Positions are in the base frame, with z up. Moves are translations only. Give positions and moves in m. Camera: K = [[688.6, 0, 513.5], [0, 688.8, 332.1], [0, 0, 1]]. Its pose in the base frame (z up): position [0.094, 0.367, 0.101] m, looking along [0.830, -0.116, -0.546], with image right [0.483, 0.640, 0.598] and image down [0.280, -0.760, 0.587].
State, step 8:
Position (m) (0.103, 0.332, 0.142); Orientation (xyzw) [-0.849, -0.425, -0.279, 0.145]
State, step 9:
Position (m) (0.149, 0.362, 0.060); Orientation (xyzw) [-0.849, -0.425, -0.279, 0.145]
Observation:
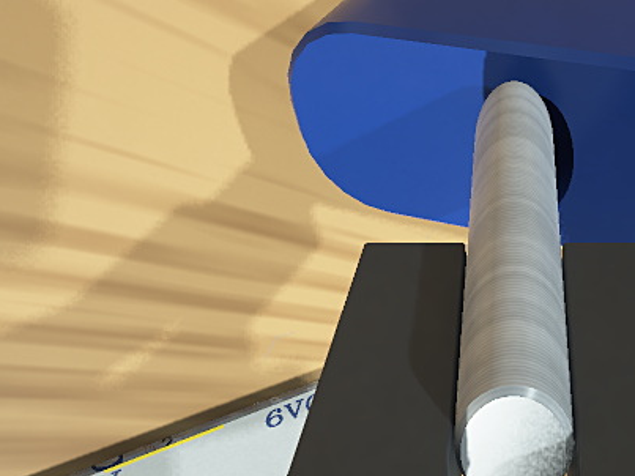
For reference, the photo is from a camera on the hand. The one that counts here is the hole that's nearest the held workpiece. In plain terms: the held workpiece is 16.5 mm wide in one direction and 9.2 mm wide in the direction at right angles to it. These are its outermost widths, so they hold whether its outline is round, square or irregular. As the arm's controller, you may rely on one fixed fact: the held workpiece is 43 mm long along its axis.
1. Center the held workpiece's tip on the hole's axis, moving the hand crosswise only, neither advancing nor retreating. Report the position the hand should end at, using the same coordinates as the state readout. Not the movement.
(0.152, 0.361, 0.062)
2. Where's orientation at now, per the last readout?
[-0.849, -0.425, -0.279, 0.145]
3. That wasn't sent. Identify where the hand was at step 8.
(0.103, 0.332, 0.142)
